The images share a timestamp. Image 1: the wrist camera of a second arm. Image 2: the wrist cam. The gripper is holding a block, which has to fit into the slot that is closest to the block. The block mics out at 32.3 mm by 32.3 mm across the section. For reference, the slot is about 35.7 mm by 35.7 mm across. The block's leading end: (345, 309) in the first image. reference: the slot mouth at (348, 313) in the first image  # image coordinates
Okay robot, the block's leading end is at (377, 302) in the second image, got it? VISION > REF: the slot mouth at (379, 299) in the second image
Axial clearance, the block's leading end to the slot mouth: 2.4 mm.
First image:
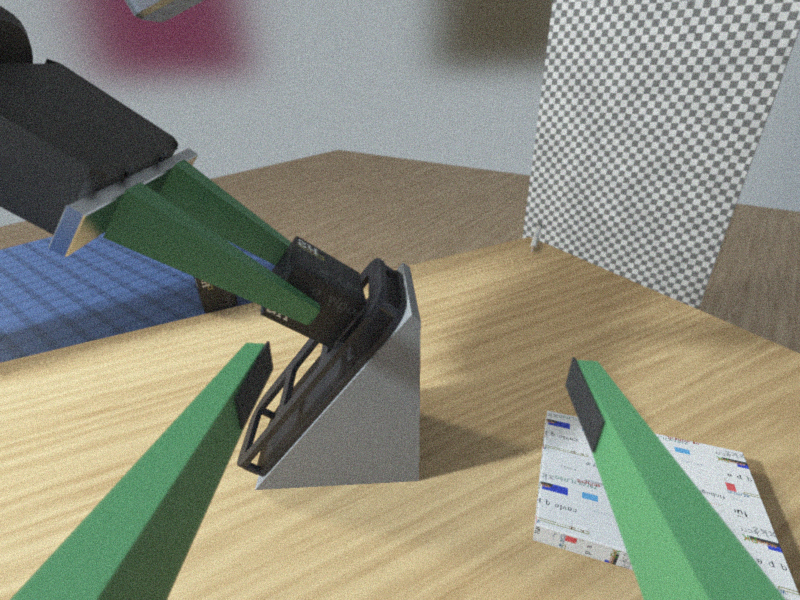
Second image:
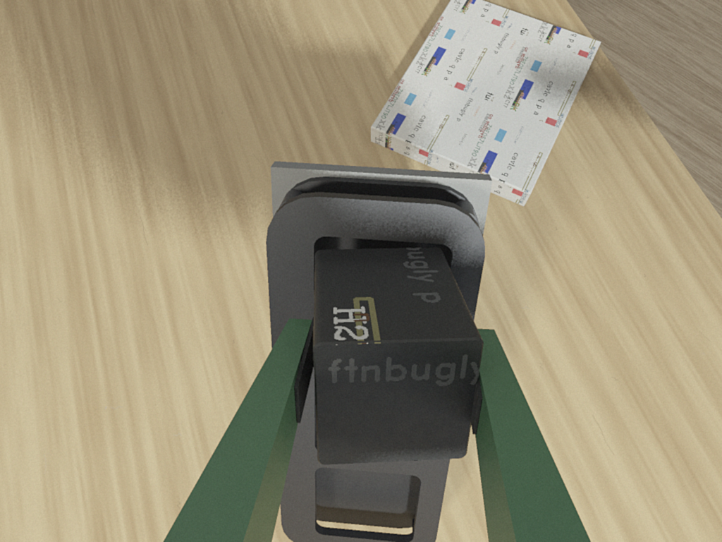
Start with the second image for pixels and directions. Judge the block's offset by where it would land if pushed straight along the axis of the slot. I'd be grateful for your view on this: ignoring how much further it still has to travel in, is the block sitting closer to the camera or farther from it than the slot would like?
closer
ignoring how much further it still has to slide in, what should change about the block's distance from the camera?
make it farther
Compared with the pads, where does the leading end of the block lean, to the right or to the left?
Left
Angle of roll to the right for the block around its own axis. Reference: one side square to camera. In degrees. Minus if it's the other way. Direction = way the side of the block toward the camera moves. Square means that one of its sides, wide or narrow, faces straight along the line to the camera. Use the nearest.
+10.2
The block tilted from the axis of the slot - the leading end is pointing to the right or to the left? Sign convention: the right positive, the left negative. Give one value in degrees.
-8.2
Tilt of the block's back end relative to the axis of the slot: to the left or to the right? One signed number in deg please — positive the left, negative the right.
-8.2
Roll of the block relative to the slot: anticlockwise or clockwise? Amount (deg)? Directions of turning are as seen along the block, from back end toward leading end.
1.5° anticlockwise
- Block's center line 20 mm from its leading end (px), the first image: (312, 291)
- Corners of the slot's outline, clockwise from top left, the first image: (368, 273), (368, 305), (326, 355), (331, 319)
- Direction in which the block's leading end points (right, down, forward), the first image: [0.77, 0.44, 0.46]
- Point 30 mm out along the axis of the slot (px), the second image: (373, 371)
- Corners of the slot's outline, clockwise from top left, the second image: (313, 235), (454, 244), (438, 357), (314, 347)
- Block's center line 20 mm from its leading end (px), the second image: (385, 348)
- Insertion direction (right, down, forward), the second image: [0.08, -0.48, 0.87]
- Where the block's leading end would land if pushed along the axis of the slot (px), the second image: (377, 297)
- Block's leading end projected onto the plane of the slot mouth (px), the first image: (349, 311)
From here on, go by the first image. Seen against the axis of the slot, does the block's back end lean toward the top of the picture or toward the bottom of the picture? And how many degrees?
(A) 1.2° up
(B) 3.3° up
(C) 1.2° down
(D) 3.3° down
D
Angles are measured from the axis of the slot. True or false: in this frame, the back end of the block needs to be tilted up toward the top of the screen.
True
